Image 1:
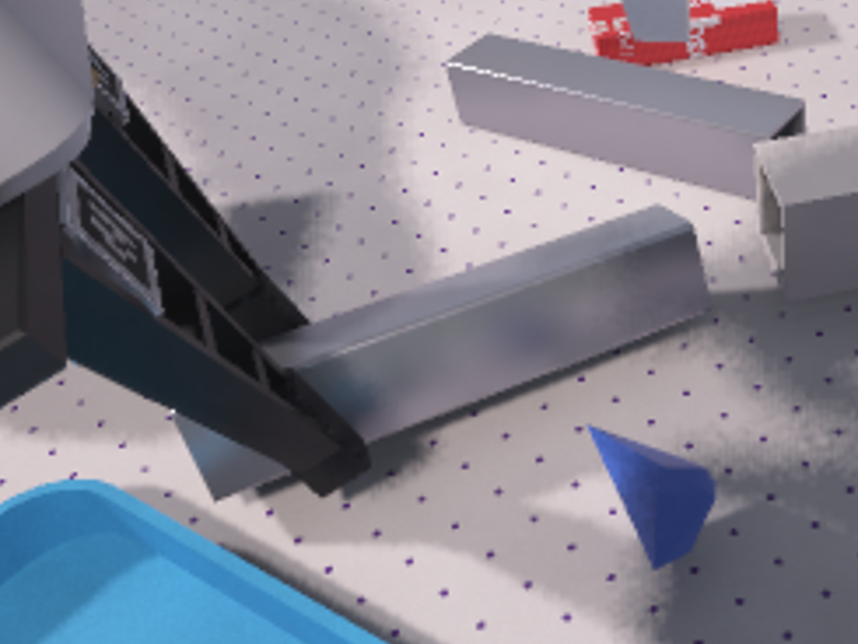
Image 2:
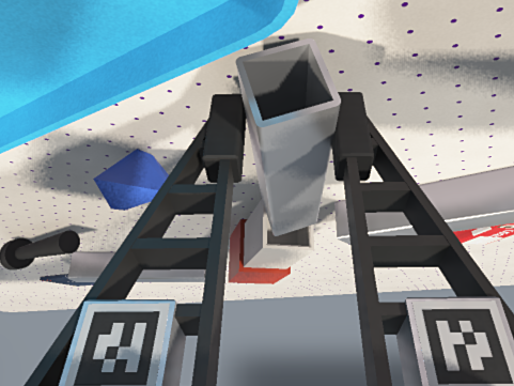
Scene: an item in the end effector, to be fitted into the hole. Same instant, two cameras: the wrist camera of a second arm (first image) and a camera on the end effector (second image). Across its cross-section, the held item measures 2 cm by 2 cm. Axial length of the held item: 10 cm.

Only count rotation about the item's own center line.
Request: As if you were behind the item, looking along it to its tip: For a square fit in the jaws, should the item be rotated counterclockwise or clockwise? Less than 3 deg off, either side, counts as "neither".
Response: Clockwise
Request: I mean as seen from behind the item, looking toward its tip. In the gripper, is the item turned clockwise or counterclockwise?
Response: Counterclockwise
